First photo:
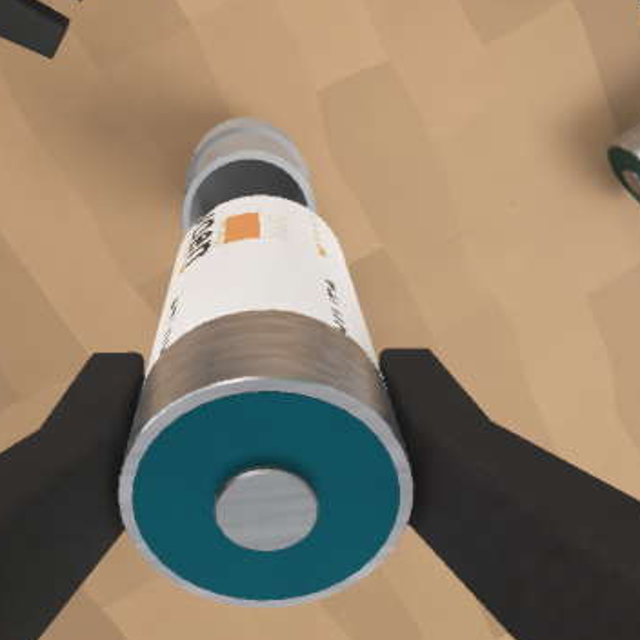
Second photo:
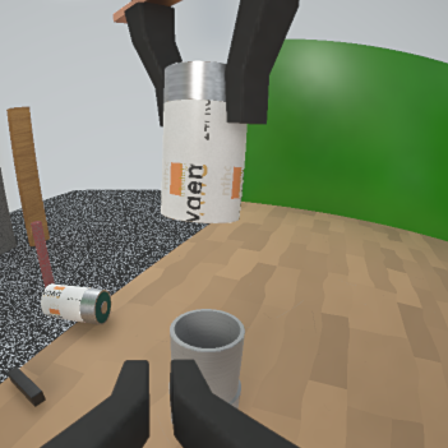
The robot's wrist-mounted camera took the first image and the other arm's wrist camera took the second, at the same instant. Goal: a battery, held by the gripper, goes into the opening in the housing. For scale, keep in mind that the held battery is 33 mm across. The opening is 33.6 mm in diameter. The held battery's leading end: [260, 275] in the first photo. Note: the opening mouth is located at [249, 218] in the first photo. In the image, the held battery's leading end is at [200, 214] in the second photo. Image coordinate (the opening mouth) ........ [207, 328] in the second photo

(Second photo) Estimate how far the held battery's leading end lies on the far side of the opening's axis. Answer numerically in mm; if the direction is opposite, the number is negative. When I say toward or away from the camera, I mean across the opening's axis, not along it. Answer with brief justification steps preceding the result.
The second photo: tip at [200, 214], opening at [207, 328]
The first photo: tip at [260, 275], opening at [249, 218]
Let g be the gap along the axis, d the offset away from the second photo's camera, and s the offset to the right in the second photo
s ≈ -3.5 mm
In the second photo it looks 47.1 mm out along the axis: 0.82 g + 0.57 d + 0.01 s = 47.1
In the first photo it looks 1.5 mm across the axis (right is positive): 0.72 d - 0.7 s = 1.5
Solving: g = 58.4 mm, d = -1.3 mm
Answer: -1.3

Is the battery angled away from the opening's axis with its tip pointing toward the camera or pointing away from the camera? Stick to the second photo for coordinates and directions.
toward
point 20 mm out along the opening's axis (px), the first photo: [250, 238]
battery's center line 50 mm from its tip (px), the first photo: [264, 440]
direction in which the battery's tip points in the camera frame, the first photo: [-0.01, -0.39, 0.92]
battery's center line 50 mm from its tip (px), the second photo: [206, 96]
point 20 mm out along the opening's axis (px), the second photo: [208, 293]
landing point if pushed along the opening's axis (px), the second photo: [200, 329]
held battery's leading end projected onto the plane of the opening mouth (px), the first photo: [254, 206]

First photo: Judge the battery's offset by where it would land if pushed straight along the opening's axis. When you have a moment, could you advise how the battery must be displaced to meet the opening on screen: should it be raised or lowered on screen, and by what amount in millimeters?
Lowered, 3.5 mm

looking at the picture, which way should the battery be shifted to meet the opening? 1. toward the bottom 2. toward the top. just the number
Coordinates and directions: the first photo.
1
